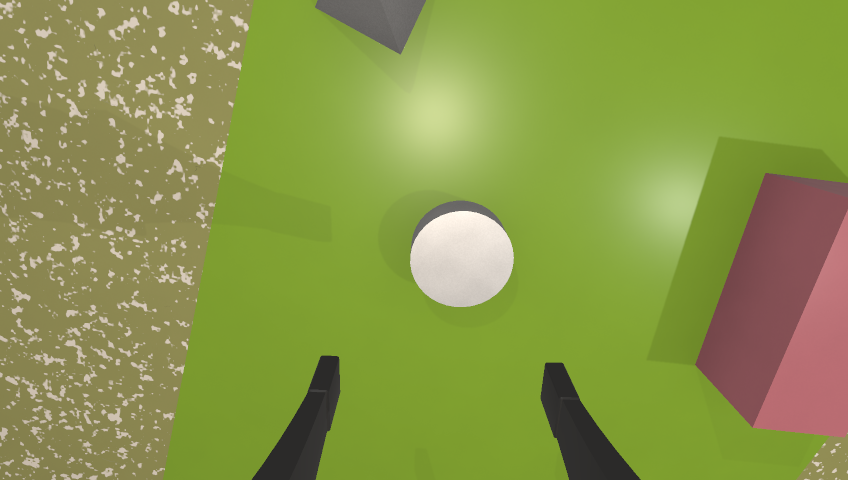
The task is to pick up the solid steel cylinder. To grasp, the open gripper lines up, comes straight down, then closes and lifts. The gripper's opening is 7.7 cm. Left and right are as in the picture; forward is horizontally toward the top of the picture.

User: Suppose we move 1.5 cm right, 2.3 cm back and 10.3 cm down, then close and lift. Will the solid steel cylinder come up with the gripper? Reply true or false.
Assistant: false

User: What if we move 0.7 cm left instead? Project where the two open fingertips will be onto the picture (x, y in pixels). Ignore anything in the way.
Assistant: (320, 374) and (522, 380)

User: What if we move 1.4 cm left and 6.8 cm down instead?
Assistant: (336, 294) and (485, 299)

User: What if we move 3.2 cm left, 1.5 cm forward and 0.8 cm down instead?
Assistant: (258, 328) and (457, 334)

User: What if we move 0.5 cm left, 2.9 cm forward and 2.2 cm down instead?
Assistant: (332, 279) and (523, 285)
